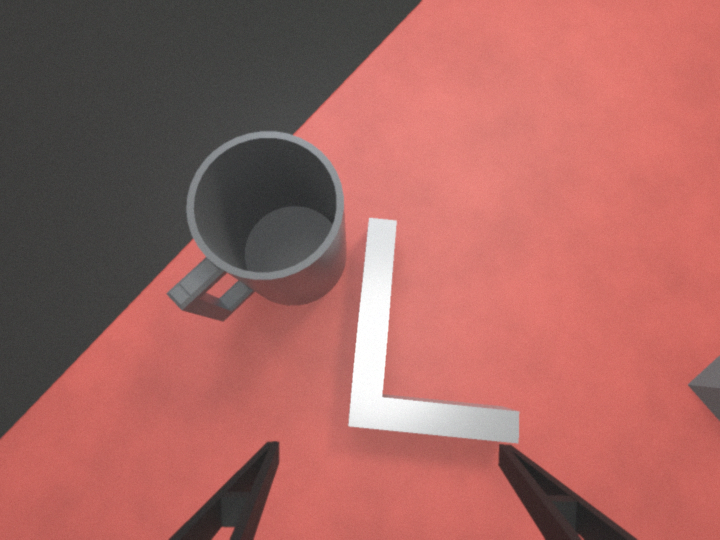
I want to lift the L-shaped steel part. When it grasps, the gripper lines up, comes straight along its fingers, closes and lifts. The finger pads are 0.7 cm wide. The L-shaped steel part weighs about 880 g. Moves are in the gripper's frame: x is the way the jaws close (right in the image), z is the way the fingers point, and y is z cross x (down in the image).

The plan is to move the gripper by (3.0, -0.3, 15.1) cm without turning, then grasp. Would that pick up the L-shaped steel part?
No

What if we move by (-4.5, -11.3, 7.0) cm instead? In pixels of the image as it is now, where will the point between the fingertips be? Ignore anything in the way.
(287, 144)

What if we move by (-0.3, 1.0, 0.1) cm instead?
(380, 479)

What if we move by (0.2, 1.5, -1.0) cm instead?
(398, 519)

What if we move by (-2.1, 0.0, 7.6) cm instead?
(335, 377)

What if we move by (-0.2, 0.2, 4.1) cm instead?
(376, 410)

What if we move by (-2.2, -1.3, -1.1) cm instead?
(319, 427)

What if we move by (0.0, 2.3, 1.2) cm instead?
(385, 501)

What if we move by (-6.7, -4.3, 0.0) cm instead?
(177, 315)
